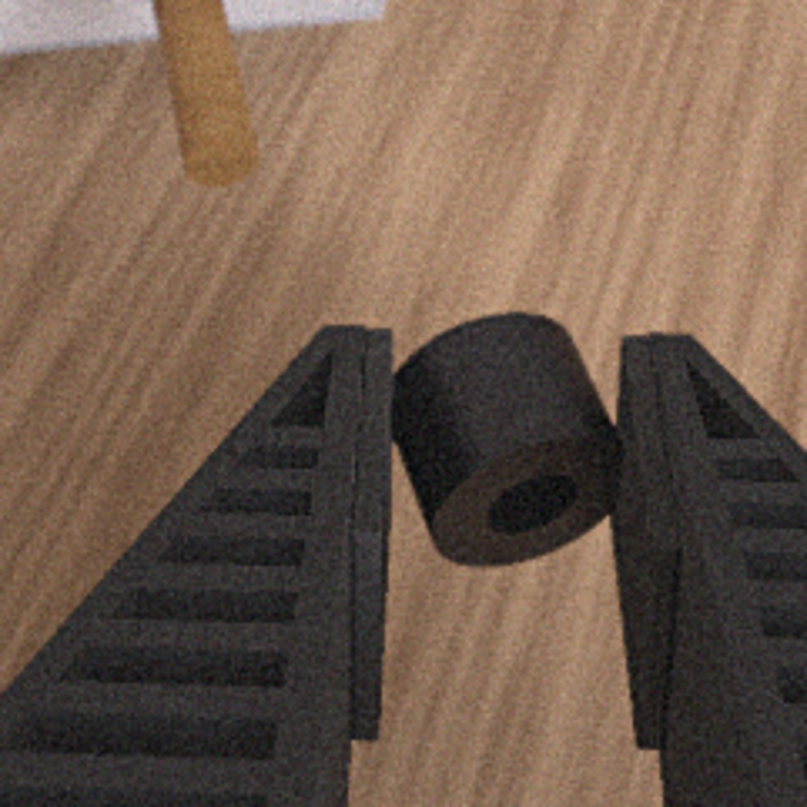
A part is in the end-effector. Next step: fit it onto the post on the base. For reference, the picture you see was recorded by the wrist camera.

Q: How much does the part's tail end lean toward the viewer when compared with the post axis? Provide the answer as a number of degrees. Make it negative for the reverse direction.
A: 3
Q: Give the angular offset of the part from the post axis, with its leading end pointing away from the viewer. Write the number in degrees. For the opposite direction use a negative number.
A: 3
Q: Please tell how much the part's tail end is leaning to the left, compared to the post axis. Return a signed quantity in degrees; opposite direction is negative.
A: -5
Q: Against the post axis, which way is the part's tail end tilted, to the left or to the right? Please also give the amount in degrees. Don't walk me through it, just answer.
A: Right, 5 degrees
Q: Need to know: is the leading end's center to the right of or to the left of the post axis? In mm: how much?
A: Right, 15.1 mm
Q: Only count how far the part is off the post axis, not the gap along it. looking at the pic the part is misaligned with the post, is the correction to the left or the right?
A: to the left
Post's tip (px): (222, 162)
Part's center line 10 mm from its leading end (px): (525, 487)
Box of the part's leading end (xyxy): [382, 309, 573, 439]
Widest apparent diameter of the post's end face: 76 px
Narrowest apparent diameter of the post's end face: 47 px
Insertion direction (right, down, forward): [-0.23, -0.71, 0.67]
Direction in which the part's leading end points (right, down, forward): [-0.30, -0.66, 0.69]
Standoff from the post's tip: 24.6 mm
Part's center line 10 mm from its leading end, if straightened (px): (514, 494)
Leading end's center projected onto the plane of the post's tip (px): (402, 128)
